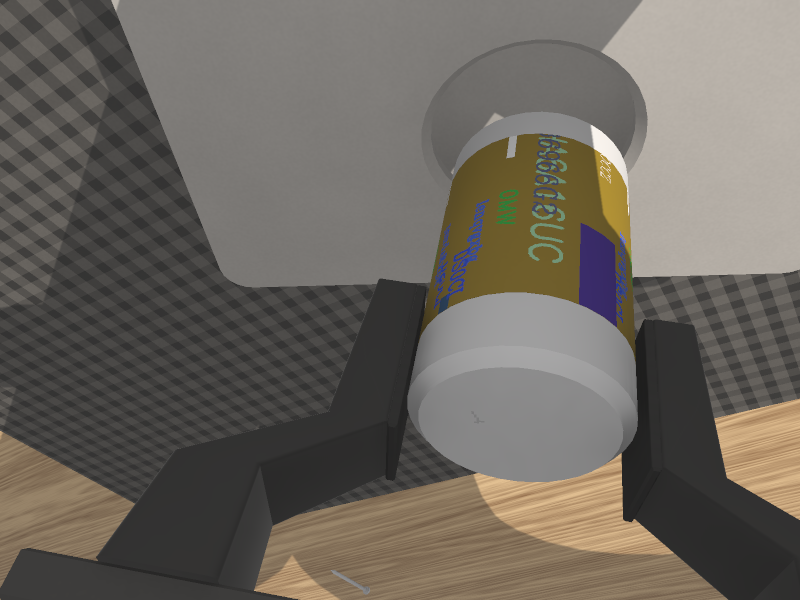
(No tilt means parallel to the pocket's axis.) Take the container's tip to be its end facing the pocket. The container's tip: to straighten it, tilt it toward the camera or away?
Toward, by 3°.
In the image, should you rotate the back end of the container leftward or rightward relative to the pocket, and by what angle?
Rightward, 7°
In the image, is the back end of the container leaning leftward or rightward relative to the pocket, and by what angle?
Leftward, 7°
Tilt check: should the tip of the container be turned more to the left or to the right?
left
